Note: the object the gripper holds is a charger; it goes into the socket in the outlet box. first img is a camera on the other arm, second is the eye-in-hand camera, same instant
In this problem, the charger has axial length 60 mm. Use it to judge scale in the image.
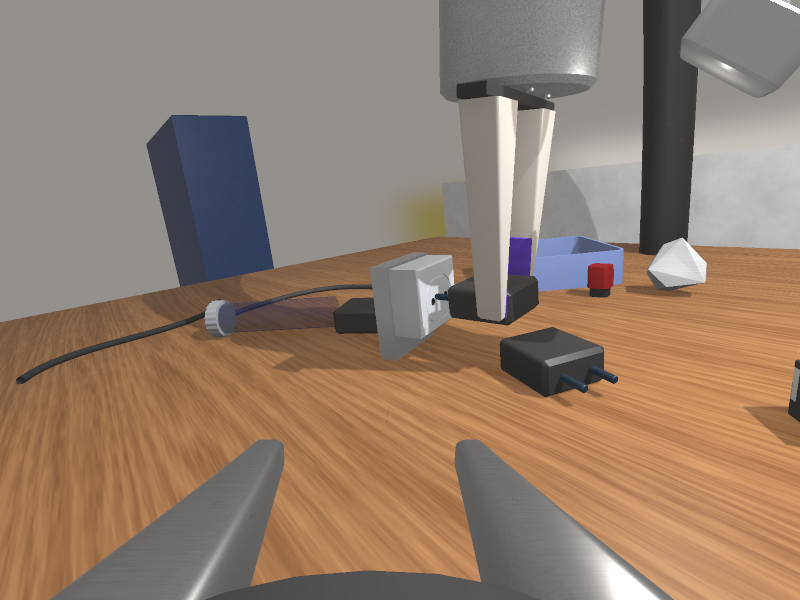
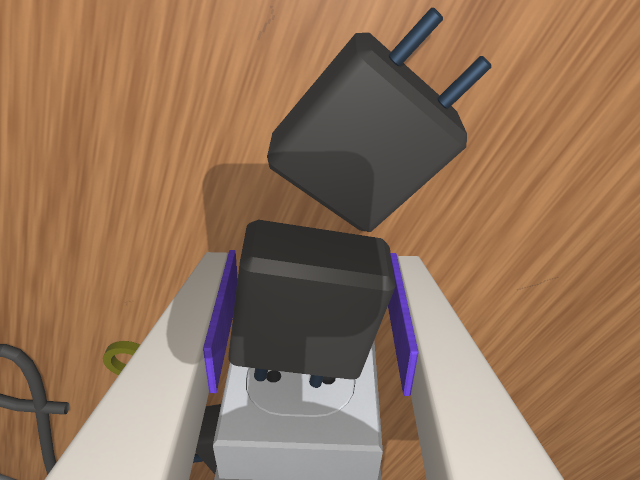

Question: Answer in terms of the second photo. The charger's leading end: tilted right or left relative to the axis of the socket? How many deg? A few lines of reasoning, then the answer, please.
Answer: Leading end at (287, 380)
50 mm back along its center line: (314, 275)
If it were straight, that would be at (284, 271)
The difference has a component of 29.4 px right
At about 3.56 px/mm, that's 29.4 / 3.56 = 8.3 mm
Its back end leans asin(8.3 / 50) = 10° that way, so its leading end points left
Answer: 10° left

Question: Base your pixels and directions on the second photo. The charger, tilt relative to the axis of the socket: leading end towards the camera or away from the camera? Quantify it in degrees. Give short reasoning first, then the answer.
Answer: Leading end at (287, 380)
50 mm back along its center line: (314, 275)
If it were straight, that would be at (284, 271)
The difference has a component of 2.5 px towards the camera
At about 2.4 px/mm, that's 2.5 / 2.4 = 1.0 mm
Its back end leans asin(1.0 / 50) = 1° that way, so its leading end points away from the camera
Answer: 1° away

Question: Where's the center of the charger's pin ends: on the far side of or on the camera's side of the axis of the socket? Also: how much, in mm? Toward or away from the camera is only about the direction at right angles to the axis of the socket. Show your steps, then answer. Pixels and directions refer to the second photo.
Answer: The second photo: leading end at (287, 380), socket at (300, 377)
The first photo: leading end at (444, 292), socket at (439, 298)
Let g be the gap along the axis, d the offset away from the second photo's camera, and s the offset to the right in the second photo
s ≈ -4.5 mm
In the second photo it looks -0.9 mm out along the axis: 0.59 g + 0.81 d + 0.02 s = -0.9
In the first photo it looks 3.3 mm out along the axis: 0.89 g + 0.17 d - 0.43 s = 3.3
Solving: g = 2.0 mm, d = -2.5 mm
Answer: 2.5 mm to the camera's side
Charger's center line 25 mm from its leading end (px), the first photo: (475, 295)
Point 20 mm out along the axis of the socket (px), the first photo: (466, 299)
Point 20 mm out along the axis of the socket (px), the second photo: (300, 339)
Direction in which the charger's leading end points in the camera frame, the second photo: [-0.19, 0.77, 0.61]
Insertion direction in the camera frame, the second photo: [-0.02, 0.79, 0.61]
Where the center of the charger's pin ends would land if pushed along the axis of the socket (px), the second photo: (287, 383)
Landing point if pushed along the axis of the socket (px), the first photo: (441, 292)

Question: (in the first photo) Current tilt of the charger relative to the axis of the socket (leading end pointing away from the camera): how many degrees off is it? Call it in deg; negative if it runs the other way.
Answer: 9

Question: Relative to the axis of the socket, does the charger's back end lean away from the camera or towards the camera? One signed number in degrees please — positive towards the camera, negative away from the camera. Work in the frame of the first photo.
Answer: 9
